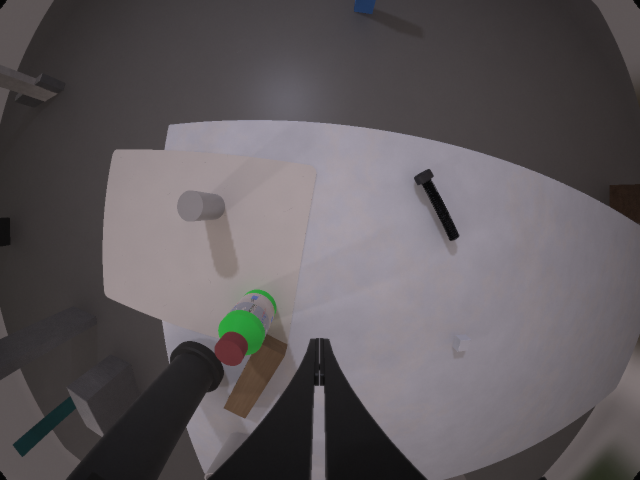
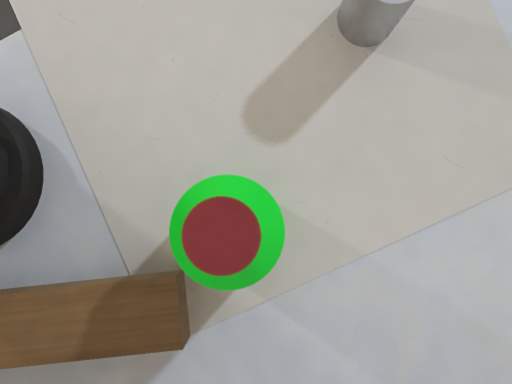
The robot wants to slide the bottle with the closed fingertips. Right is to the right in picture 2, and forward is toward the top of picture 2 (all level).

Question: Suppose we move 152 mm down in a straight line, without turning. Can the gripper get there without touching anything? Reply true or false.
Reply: true
